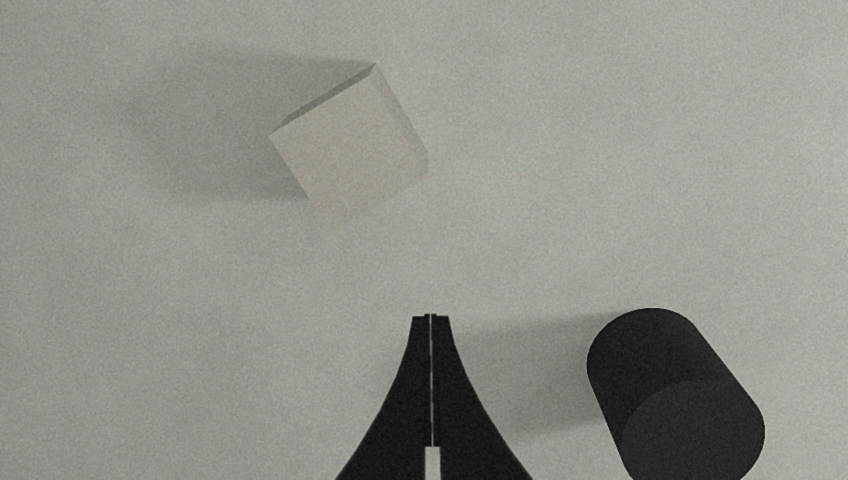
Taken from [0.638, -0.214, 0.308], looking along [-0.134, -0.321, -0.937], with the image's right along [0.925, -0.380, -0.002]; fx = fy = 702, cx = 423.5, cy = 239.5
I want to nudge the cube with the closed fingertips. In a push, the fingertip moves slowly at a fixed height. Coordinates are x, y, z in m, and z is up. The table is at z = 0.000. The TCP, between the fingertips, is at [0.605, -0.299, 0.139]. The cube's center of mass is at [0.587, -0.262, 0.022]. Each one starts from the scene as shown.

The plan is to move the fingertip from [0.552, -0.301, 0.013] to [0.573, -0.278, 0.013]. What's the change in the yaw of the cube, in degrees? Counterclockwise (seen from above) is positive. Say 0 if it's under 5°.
0

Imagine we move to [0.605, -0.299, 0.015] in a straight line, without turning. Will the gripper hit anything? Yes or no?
No

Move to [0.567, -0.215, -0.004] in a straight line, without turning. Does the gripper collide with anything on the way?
Yes.
